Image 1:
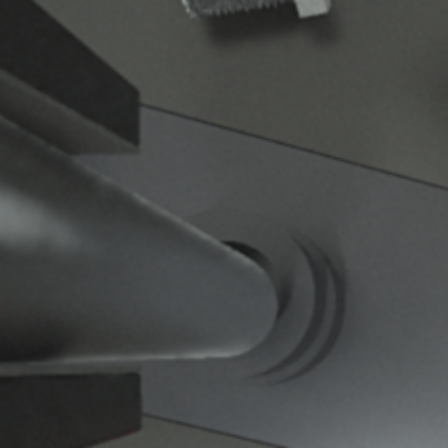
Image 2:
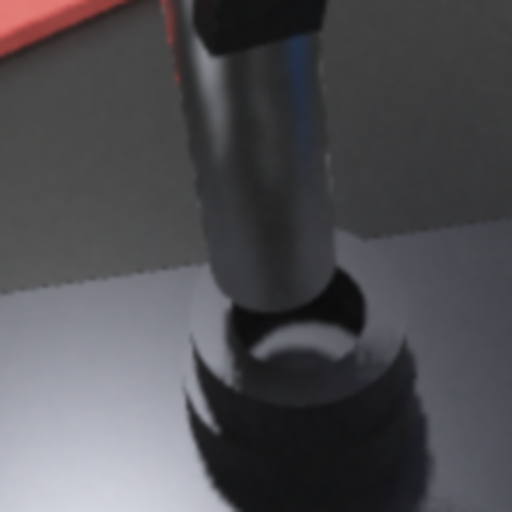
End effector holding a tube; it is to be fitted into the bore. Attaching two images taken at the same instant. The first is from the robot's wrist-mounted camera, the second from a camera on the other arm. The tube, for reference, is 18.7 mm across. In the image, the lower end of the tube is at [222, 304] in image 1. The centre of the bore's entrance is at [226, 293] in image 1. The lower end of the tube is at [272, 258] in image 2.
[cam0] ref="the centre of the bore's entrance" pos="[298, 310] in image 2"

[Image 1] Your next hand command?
Tilt the tube's rear end 3° away from the camera, pivoting on its tip. Shift the tube 2.1 mm up in the image and 3.4 mm away from the camera. Then guide it straight in.
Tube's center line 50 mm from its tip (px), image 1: [98, 273]
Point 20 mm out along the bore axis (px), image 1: [189, 282]
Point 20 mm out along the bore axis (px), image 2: [297, 232]
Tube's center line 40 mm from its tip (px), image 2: [250, 79]
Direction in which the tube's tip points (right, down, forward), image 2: [0.08, 0.62, 0.78]
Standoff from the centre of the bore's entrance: 11.5 mm
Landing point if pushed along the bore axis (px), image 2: [274, 302]
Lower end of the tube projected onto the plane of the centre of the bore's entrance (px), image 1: [241, 309]
